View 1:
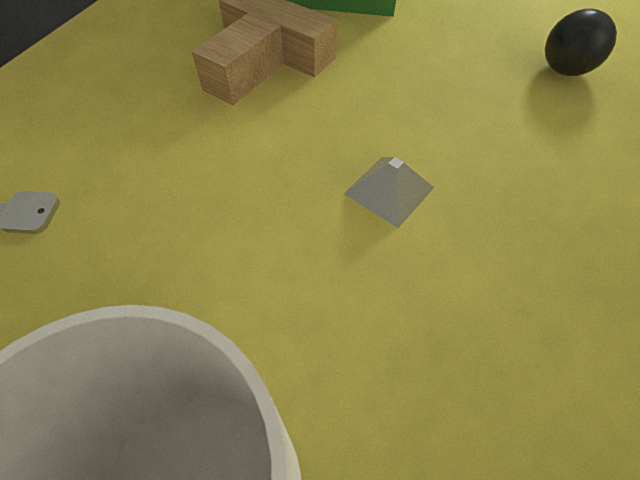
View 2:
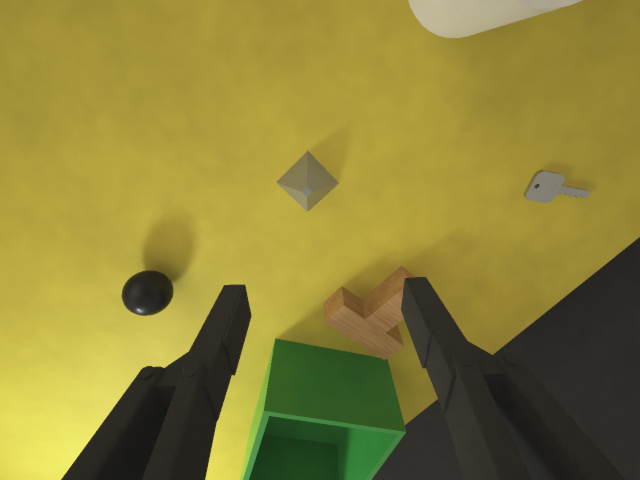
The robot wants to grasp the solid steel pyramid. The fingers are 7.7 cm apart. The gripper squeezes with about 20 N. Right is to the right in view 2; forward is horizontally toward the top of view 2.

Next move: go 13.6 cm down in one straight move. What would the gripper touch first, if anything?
The table
